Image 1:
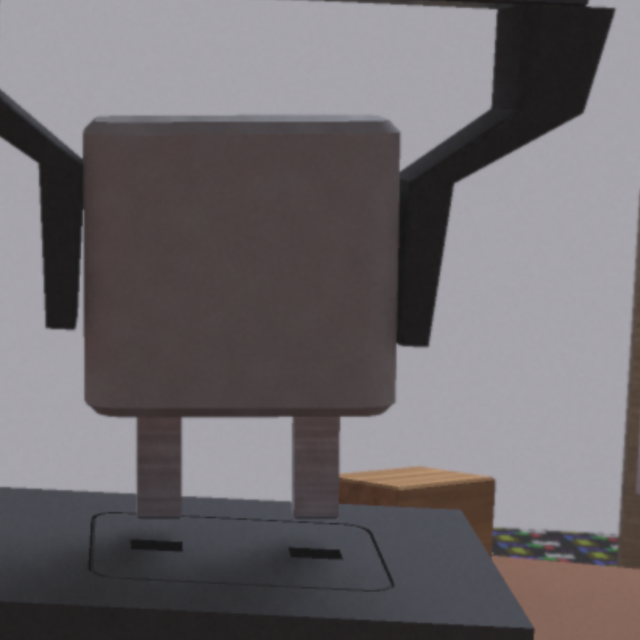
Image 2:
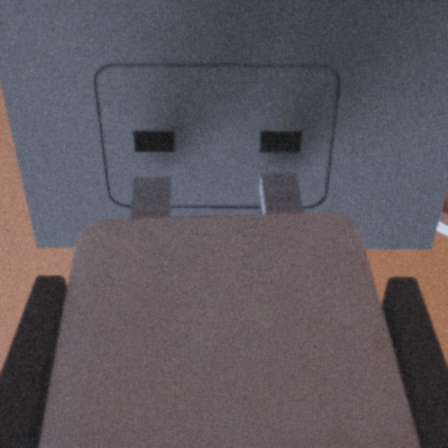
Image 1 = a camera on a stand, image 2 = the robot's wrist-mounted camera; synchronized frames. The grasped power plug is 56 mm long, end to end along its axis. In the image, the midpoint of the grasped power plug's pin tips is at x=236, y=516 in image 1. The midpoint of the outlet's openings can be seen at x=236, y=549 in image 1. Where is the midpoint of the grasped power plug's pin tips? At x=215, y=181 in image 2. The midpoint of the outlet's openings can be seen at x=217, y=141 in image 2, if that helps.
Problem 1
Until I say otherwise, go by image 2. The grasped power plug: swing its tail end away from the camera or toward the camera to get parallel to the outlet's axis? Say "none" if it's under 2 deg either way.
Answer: none

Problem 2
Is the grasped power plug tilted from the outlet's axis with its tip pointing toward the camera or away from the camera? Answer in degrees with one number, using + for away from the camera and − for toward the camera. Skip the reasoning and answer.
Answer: -1

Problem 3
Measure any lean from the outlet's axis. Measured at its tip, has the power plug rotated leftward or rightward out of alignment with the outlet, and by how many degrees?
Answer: Leftward, 3°

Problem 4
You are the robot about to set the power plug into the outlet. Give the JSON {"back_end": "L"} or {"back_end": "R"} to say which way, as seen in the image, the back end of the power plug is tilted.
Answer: {"back_end": "R"}

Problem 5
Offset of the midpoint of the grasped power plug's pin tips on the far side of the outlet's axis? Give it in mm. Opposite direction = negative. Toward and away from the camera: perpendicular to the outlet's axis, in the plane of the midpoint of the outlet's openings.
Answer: +7
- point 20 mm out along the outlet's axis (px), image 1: x=244, y=408
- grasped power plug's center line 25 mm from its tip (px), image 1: x=238, y=342
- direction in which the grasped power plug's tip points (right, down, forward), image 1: [0.01, 0.99, 0.15]
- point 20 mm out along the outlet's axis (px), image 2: x=215, y=228
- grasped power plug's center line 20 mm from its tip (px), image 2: x=220, y=275
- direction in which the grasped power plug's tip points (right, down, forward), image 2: [-0.05, -0.56, 0.83]
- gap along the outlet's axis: 3 mm
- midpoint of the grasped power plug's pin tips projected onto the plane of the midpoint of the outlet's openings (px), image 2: x=215, y=170
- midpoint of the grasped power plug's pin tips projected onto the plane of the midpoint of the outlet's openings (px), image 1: x=235, y=535

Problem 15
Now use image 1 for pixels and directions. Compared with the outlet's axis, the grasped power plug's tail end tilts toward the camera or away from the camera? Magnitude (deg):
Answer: away, 1 deg
